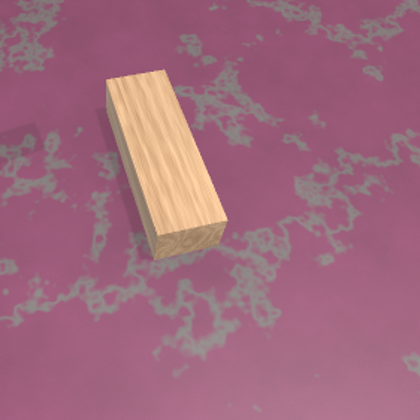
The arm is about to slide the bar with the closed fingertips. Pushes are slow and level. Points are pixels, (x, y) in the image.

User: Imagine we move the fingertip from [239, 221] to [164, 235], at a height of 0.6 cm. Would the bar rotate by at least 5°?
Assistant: Yes
